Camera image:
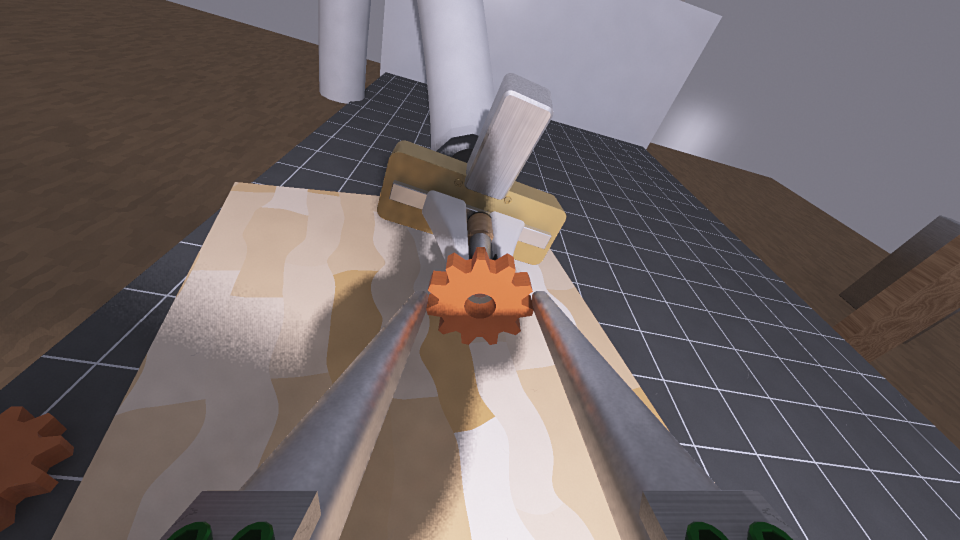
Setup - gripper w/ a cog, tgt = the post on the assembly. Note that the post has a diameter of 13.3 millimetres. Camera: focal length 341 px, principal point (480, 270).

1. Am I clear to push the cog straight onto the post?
Yes. It's lined up and straight, so slide it straight on.
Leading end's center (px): (480, 291)
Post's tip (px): (480, 289)
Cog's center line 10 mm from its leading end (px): (480, 305)
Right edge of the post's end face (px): (490, 289)
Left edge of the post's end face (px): (470, 289)
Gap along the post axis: 1.8 mm
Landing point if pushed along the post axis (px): (480, 289)
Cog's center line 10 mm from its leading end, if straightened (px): (480, 305)
